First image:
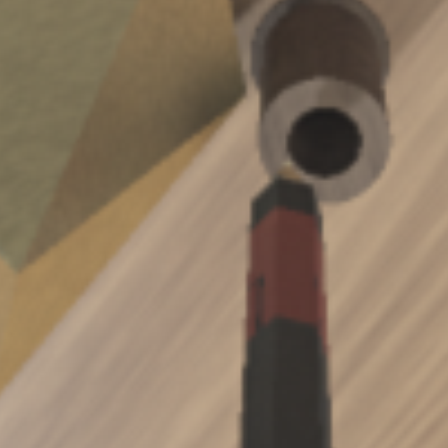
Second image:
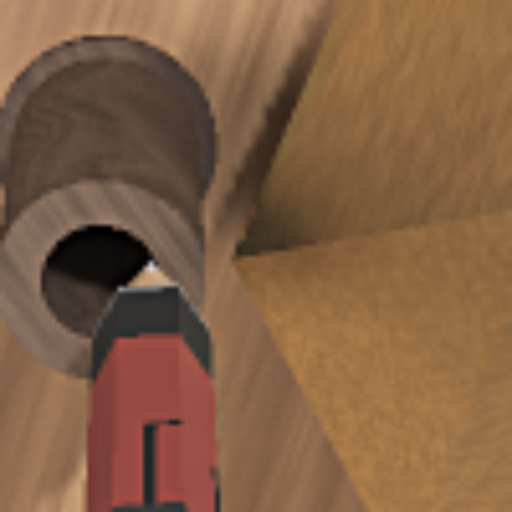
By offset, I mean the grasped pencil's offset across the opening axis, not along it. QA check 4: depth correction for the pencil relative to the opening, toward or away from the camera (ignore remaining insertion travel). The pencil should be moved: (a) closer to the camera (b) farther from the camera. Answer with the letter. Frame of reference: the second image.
b

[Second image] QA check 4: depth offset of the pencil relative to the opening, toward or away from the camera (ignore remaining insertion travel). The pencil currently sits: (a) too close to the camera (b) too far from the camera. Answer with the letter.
a

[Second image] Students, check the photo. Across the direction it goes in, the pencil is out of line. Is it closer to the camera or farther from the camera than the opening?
Closer

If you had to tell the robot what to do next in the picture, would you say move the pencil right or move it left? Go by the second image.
I'd say move it left.
